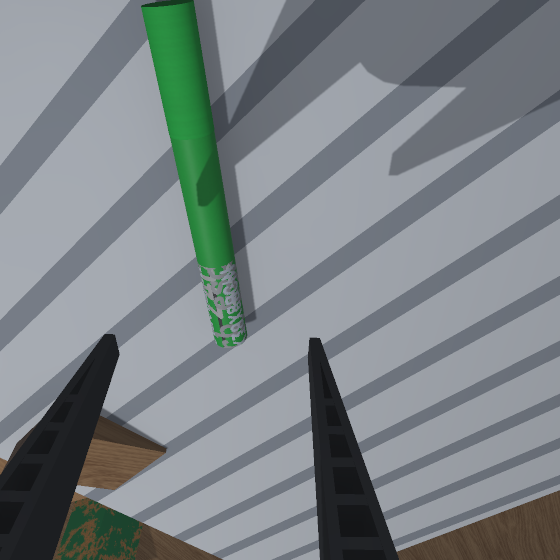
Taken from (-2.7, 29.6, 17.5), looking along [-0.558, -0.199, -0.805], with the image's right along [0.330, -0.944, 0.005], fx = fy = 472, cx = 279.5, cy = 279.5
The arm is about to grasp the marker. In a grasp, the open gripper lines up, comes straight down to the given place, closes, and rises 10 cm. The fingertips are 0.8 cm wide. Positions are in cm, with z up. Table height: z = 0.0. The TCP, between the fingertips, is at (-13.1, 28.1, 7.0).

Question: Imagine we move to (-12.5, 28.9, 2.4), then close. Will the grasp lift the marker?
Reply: No.

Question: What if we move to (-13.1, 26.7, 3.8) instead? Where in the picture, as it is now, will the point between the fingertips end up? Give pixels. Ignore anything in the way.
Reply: (261, 294)

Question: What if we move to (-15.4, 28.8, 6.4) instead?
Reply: (178, 374)

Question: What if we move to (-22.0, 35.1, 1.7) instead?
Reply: (36, 362)

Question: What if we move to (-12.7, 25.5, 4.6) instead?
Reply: (295, 308)

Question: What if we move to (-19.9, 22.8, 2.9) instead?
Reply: (294, 408)

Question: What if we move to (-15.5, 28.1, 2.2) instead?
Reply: (211, 304)
